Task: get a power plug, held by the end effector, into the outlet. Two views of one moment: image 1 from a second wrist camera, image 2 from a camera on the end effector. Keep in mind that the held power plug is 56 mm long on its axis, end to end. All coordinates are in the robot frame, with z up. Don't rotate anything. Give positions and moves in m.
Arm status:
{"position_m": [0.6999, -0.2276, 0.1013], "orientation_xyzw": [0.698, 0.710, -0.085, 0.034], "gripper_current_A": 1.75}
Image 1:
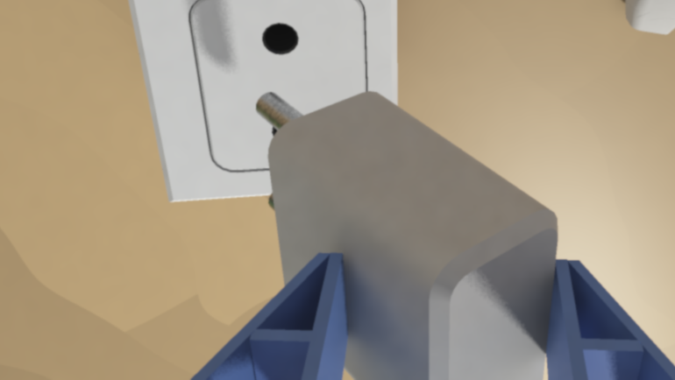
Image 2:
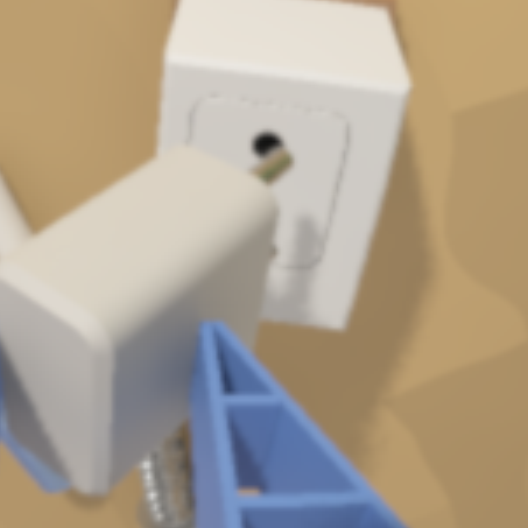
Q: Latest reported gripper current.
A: 1.75 A
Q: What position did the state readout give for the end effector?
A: [0.6999, -0.2276, 0.1013]
